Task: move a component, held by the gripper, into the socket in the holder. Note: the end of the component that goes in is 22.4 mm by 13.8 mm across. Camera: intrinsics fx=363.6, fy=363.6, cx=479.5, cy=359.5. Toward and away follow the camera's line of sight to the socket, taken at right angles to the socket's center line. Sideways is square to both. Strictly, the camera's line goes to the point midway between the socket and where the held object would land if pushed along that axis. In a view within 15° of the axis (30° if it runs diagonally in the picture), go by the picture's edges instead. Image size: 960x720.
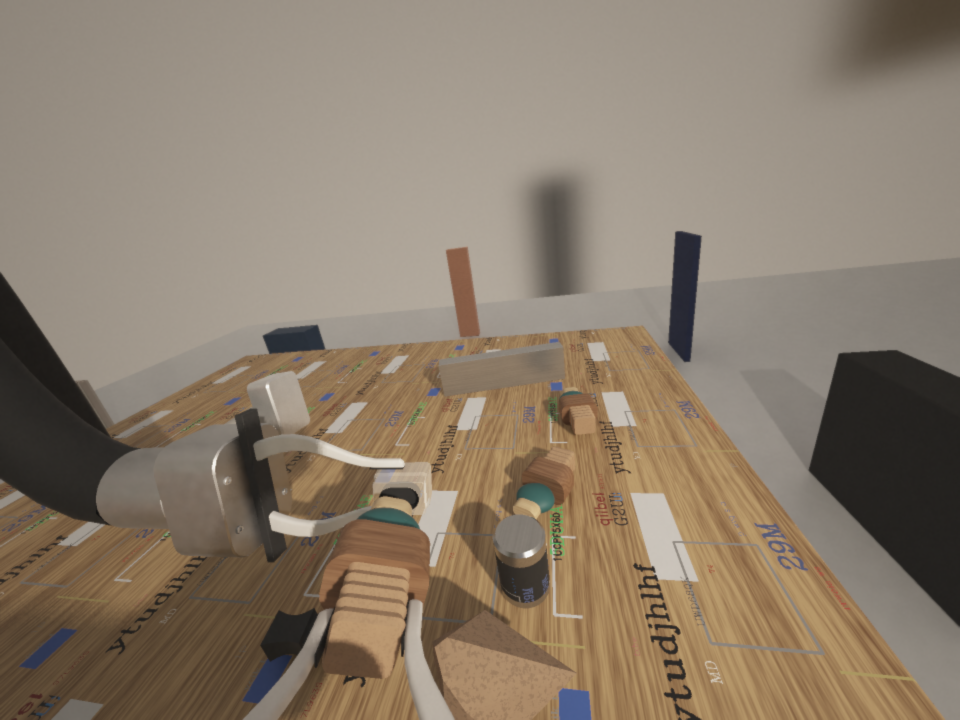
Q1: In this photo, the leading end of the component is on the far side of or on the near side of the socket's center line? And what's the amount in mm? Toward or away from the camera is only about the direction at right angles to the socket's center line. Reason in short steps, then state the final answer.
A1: Leading end at [392, 508], socket at [398, 499]
Gap along the axis ≈ 16.9 mm
Pushed straight in, it lands at [398, 491]
Its miss has a component of 7.1 px to the near side
Scale that way ≈ 1.49 px/mm
Offset = 7.1 / 1.49 = 4.8 mm
So: 4.8 mm to the near side

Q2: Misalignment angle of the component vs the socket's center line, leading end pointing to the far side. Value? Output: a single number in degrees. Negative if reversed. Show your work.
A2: Leading end at [392, 508]
50 mm back along its center line: [377, 576]
If it were straight, that would be at [364, 579]
The difference has a component of 6.4 px to the near side
At about 2.03 px/mm, that's 6.4 / 2.03 = 3.2 mm
Its tail end leans asin(3.2 / 50) = 4° that way, so its leading end points to the far side
So: 4

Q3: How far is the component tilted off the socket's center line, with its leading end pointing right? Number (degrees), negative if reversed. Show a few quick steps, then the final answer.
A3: Leading end at [392, 508]
50 mm back along its center line: [377, 576]
If it were straight, that would be at [364, 579]
The difference has a component of 11.0 px right
At about 2.37 px/mm, that's 11.0 / 2.37 = 4.6 mm
Its tail end leans asin(4.6 / 50) = 5° that way, so its leading end points left
So: -5

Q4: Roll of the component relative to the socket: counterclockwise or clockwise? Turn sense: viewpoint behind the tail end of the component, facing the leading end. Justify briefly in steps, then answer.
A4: Across its leading end, its midline runs from [373, 505] to [410, 511]
Matched to the socket, that would run from [372, 510] to [411, 507]
So it's rolled about 16° clockwise
So: Clockwise

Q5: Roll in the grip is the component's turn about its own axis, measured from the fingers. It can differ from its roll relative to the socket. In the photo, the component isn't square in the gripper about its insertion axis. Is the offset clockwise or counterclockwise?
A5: Clockwise

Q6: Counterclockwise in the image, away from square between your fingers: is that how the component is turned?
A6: No
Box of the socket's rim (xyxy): [378, 487, 418, 511]
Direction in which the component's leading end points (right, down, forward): [-0.11, -0.18, 0.98]
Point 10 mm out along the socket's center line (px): [395, 509]
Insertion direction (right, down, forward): [-0.01, -0.20, 0.98]
